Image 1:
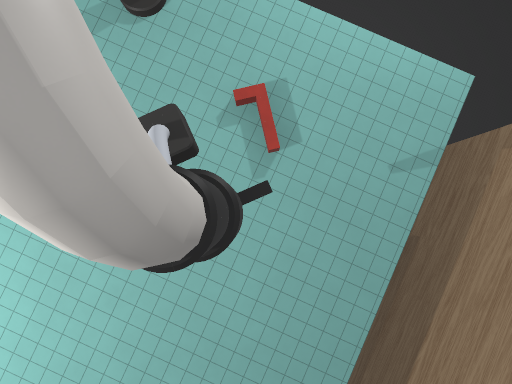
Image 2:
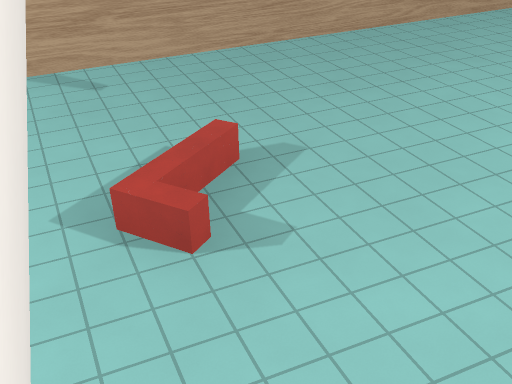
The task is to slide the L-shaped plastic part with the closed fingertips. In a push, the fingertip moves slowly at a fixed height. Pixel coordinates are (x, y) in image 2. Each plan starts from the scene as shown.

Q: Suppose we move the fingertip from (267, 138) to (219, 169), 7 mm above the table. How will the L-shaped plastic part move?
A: It slides along with almost no turn.

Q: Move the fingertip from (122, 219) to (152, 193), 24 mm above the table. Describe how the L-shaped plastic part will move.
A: It slides along with almost no turn.
